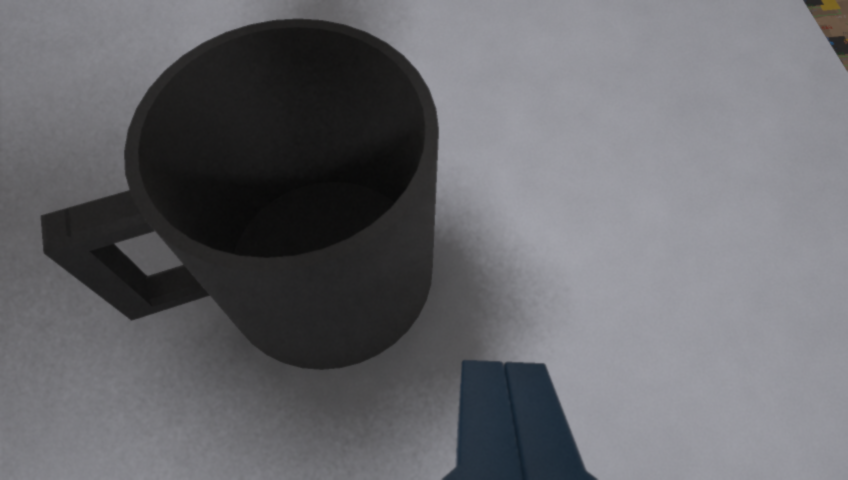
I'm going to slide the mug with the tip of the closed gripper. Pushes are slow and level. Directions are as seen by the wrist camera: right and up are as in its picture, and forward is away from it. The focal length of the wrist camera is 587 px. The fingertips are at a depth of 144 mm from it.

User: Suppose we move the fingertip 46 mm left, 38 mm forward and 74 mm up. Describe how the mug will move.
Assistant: It slides, and turns counterclockwise by about 45° (seen from above).

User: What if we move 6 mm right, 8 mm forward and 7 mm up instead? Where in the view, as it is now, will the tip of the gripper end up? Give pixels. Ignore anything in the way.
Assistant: (521, 364)

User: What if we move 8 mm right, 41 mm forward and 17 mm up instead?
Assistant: (507, 311)

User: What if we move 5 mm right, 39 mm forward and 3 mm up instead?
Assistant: (500, 354)

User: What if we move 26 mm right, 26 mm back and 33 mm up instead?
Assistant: (644, 273)

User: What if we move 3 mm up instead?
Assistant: (500, 386)

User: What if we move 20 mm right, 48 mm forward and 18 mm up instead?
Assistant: (541, 305)
